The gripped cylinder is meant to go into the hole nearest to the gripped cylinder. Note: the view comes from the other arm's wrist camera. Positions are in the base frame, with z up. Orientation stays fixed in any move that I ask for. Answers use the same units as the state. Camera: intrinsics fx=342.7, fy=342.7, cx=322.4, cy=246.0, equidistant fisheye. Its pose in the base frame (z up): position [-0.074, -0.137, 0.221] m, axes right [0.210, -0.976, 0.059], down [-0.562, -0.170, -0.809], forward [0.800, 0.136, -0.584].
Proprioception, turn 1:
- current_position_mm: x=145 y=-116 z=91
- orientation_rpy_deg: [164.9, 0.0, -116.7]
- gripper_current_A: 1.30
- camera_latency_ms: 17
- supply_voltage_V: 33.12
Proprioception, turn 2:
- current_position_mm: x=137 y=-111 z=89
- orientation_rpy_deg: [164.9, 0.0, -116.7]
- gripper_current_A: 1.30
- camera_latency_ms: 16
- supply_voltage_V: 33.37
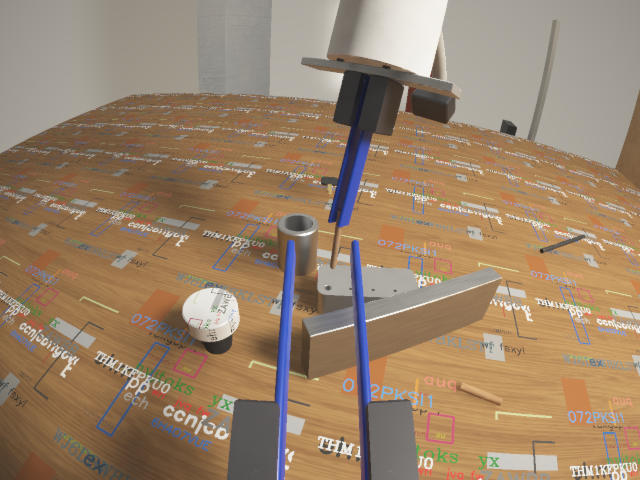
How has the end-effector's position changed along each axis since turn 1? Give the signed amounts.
x=-8 y=5 z=-2
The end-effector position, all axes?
x=137 y=-111 z=89
